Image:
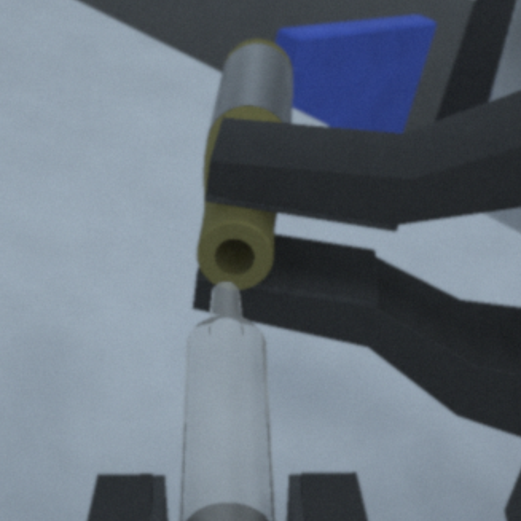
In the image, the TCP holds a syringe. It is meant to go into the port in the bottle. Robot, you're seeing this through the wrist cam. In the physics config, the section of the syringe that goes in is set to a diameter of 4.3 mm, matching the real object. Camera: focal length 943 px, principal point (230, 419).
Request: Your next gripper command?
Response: Swing the syringe's tail end 5 deg to the left and 6 deg toward the viewer, pivoting on its leading end. Shift the syringe 0.6 mm to the right and 4.3 mm away from the viewer. Then slide it straight in.
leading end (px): (225, 292)
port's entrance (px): (234, 257)
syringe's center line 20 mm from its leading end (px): (226, 396)
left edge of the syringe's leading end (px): (212, 291)
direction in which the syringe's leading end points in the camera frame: [-0.01, -0.68, 0.73]
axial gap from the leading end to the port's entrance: 18.7 mm
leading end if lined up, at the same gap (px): (226, 322)
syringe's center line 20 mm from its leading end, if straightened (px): (213, 380)
